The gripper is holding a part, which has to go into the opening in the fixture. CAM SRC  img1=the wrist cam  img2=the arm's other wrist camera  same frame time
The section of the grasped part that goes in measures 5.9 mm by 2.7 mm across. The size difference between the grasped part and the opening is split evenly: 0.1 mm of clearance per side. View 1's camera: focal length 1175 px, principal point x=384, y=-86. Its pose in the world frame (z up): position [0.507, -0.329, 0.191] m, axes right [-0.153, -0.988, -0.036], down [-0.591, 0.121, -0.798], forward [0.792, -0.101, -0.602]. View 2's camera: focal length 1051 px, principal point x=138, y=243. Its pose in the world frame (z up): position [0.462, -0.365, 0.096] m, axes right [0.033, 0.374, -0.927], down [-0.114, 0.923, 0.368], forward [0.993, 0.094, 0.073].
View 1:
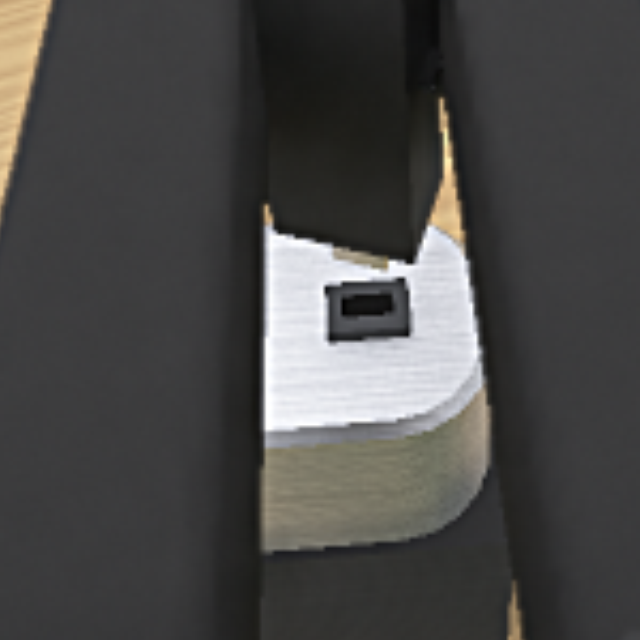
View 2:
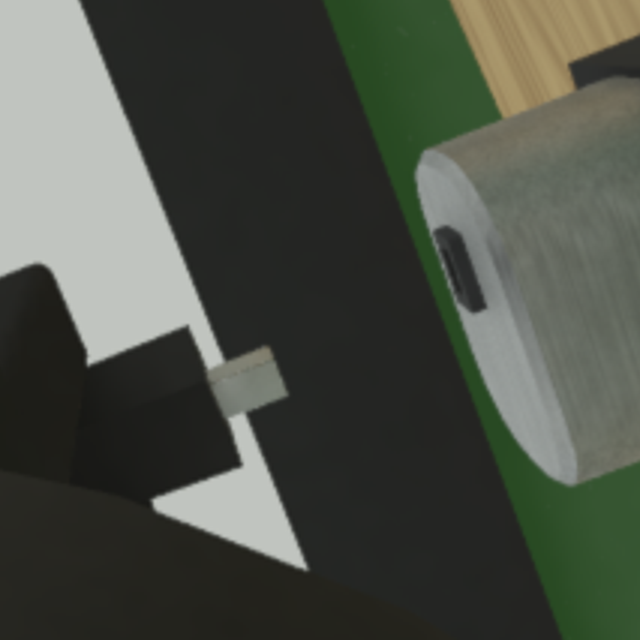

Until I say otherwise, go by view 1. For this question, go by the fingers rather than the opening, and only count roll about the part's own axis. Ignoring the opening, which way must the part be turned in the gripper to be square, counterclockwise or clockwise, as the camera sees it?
It must be turned counterclockwise in the gripper.

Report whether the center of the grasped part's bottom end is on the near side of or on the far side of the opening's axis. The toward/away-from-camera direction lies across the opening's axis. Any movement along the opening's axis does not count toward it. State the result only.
Near side

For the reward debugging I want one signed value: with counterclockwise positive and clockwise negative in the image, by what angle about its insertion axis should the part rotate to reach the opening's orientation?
20.6°

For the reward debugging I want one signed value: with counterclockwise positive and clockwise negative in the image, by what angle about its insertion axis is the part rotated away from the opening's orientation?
-20.6°
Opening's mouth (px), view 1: x=367, y=305
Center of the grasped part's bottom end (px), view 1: x=363, y=254
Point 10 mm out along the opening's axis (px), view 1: x=363, y=251
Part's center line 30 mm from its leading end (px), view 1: x=346, y=26
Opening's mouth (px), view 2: x=452, y=271
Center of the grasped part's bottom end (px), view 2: x=278, y=370
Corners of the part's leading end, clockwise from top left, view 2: x=267, y=344, x=273, y=359, x=288, y=396, x=282, y=382
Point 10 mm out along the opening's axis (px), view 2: x=374, y=301
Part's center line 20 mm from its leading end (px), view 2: x=114, y=433
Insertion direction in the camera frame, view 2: [0.93, -0.37, -0.07]
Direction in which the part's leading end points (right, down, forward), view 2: [0.93, -0.37, -0.07]
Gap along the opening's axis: 0.024 m
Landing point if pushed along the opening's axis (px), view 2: x=480, y=293
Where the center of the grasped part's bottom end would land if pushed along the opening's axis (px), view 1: x=373, y=390
